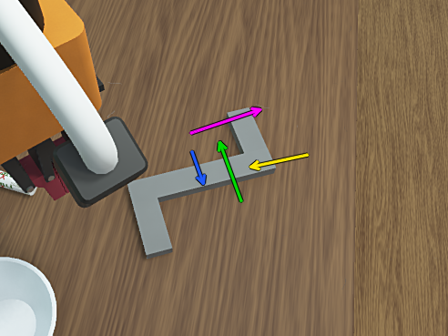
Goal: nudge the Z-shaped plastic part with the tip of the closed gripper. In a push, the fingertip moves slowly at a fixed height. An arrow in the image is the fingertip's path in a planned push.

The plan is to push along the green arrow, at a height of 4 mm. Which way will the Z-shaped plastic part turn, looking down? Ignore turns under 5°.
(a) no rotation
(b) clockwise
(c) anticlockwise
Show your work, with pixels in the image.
The push goes from (241, 201) to (219, 142).
In the image, it goes mostly up.
The center of mass is at (201, 177).
The push's line passes right of the center of mass.
Pushing up, right of the center of mass, turns it counterclockwise.
Answer: c
